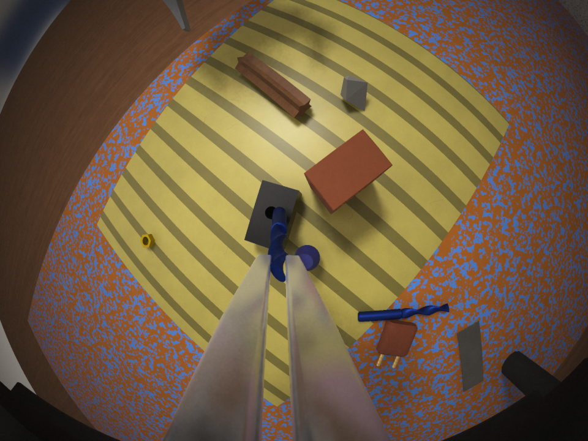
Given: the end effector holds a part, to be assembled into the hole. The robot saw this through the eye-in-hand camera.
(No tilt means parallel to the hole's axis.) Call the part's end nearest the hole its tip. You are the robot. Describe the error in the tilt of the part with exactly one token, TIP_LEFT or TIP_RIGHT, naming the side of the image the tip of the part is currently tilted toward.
TIP_LEFT
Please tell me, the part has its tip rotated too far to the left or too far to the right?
Too far to the left.
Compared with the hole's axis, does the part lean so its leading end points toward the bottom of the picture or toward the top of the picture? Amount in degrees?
Up, 17°
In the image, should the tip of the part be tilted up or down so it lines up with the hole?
down
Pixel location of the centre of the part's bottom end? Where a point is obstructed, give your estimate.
(279, 212)
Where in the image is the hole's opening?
(271, 212)
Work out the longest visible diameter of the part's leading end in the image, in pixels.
10 px
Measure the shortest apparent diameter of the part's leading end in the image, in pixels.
10 px
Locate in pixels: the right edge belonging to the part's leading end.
(284, 212)
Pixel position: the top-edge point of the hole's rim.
(271, 206)
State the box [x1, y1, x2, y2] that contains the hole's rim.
[265, 206, 277, 219]
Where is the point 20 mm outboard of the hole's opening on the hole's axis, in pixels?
(265, 211)
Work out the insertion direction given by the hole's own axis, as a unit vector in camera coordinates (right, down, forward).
[0.13, 0.00, 0.99]
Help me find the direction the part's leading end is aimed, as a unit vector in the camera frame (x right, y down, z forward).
[-0.05, -0.29, 0.96]
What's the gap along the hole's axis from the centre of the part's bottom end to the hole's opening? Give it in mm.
Hard to tell from nearly end-on: about 0 to 16 mm. A look from the side would help.
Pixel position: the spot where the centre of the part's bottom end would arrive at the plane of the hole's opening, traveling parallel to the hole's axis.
(281, 213)
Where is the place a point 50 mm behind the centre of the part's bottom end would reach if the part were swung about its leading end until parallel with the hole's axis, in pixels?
(264, 210)
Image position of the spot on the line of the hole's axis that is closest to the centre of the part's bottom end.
(268, 212)
